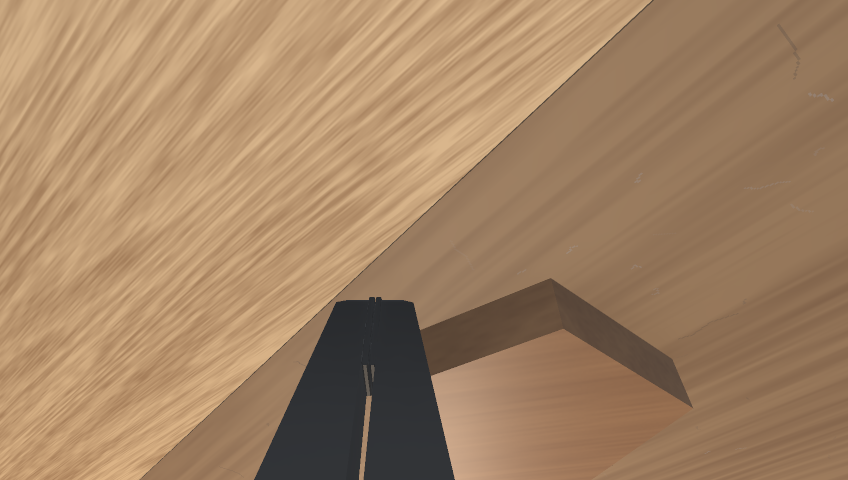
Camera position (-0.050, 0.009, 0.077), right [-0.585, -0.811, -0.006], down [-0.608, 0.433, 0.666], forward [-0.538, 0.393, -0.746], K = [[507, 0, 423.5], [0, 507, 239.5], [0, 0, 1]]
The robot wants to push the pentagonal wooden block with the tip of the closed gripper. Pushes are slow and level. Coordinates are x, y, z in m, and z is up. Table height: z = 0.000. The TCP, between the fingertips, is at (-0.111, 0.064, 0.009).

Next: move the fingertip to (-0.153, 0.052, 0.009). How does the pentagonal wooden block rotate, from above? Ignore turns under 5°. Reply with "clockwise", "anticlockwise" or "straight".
clockwise
